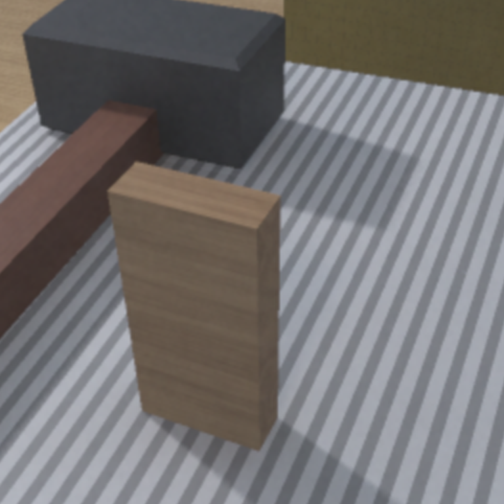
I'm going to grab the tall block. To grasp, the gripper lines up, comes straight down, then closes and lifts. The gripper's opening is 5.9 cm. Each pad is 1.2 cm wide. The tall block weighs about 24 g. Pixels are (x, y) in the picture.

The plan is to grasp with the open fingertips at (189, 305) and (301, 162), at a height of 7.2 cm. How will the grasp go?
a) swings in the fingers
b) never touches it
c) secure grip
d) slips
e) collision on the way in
c
